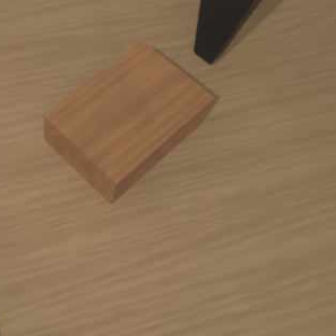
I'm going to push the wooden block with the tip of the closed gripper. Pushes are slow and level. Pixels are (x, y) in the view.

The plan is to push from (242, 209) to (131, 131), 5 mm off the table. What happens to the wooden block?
It slides along with almost no turn.
